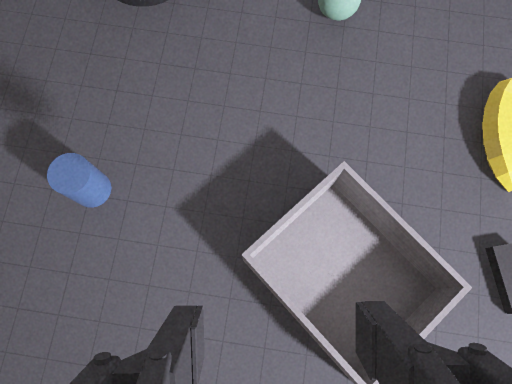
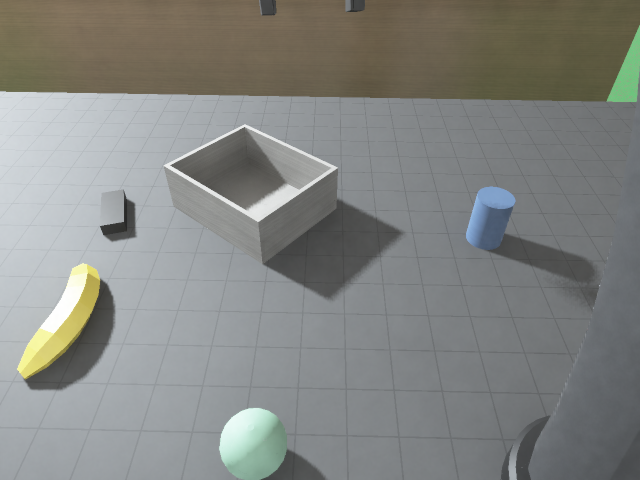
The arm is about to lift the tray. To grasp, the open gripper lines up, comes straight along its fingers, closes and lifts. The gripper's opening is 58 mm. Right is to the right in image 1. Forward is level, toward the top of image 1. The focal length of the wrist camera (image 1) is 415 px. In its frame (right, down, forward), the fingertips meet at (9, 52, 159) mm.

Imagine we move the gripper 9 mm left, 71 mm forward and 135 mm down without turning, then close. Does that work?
No.
